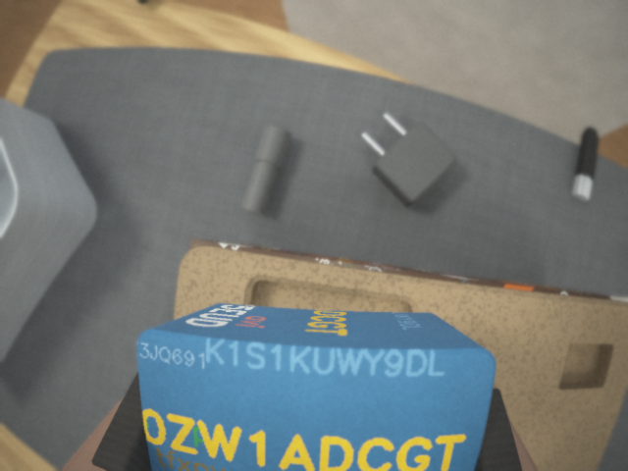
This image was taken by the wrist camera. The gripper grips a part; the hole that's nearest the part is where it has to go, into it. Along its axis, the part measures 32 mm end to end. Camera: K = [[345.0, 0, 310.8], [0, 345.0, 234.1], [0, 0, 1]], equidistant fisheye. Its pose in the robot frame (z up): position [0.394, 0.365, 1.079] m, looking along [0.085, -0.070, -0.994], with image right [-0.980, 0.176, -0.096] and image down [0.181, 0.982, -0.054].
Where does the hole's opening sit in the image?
[324, 347]
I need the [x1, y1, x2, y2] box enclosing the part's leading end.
[211, 304, 439, 451]
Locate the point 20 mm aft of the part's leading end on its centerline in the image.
[312, 426]
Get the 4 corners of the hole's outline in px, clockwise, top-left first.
[252, 278], [415, 303], [393, 408], [239, 383]
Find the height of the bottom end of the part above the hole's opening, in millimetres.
37
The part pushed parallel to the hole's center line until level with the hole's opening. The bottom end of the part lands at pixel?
[327, 346]
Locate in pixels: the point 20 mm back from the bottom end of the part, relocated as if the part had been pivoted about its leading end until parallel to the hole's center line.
[312, 426]
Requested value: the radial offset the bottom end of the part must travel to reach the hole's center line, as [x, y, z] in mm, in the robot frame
[1.2, 0.2, 0.0]
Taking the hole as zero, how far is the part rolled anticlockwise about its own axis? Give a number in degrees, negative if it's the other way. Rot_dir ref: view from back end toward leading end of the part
6
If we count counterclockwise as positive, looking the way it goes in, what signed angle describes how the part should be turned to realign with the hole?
-6°
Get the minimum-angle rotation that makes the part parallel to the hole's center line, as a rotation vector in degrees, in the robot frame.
[0, 0, 0]
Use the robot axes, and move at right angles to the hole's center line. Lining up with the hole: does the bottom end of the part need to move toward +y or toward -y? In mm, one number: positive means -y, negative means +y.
0
